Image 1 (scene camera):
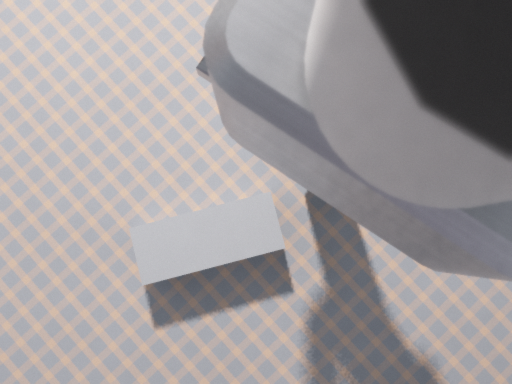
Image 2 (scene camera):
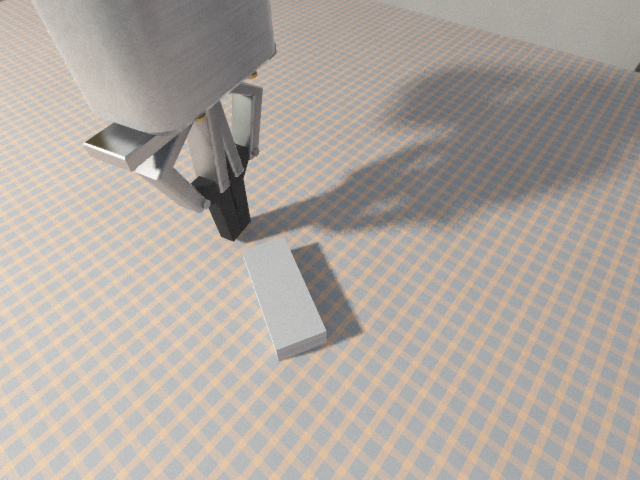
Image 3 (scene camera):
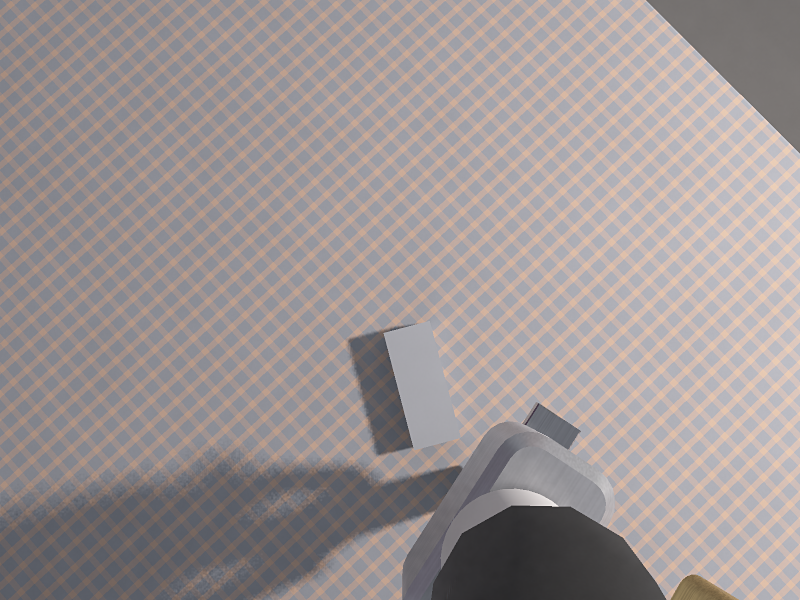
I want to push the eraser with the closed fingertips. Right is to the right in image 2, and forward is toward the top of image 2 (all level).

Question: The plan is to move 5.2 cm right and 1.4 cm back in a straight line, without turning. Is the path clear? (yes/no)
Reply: no
